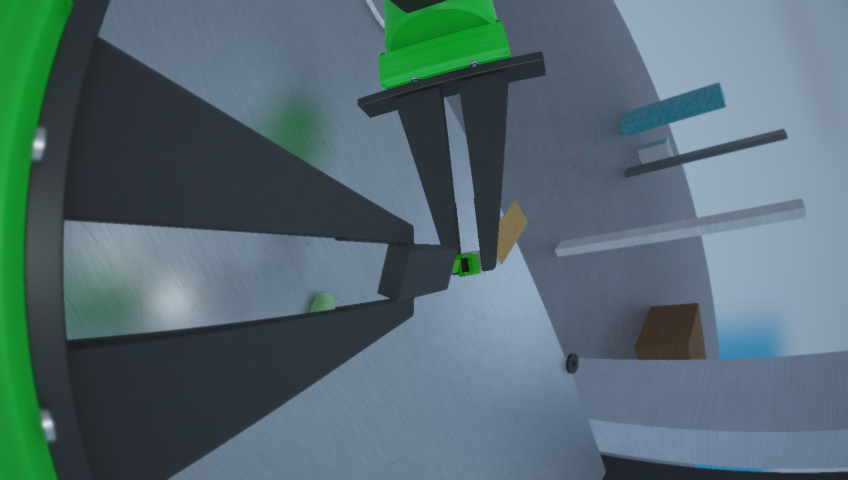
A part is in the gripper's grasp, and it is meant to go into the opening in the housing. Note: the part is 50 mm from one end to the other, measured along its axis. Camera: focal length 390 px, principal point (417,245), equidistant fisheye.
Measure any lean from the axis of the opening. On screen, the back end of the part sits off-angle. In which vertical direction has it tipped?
Down
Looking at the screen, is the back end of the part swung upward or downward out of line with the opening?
downward
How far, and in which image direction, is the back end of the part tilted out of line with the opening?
8° to the left
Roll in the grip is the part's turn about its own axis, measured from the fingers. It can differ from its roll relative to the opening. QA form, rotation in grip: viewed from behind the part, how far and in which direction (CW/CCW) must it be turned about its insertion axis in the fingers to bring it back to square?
16° CCW
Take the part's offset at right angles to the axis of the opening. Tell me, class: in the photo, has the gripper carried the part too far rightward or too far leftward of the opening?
It has carried it too far leftward.
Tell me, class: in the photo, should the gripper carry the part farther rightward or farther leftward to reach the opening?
It should carry it farther rightward.
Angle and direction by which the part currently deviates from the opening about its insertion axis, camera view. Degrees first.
24° clockwise
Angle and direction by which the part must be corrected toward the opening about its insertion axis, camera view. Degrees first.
24° counterclockwise
